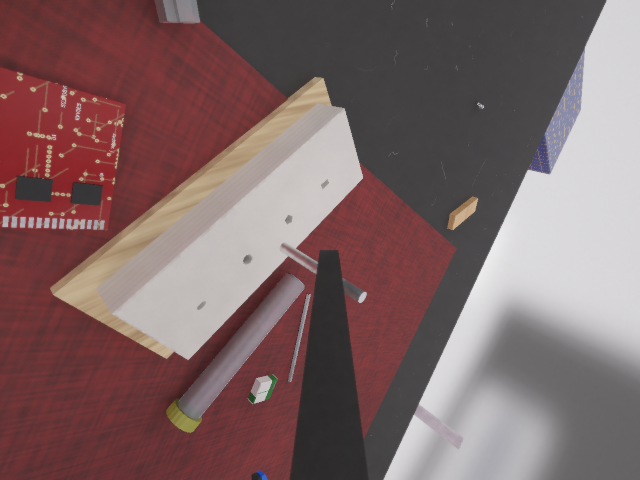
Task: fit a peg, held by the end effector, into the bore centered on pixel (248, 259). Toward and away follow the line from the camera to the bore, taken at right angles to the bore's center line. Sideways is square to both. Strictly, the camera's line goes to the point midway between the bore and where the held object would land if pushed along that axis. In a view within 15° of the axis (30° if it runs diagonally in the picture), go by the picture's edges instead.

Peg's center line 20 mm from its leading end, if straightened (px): [316, 266]
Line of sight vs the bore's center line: 44°
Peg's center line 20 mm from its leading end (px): [316, 267]
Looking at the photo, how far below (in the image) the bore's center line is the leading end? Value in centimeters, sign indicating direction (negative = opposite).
-1.32
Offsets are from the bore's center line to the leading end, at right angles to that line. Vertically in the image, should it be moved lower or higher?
Lower
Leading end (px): [283, 247]
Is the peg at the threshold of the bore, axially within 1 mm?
No
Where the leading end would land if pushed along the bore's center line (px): [258, 231]
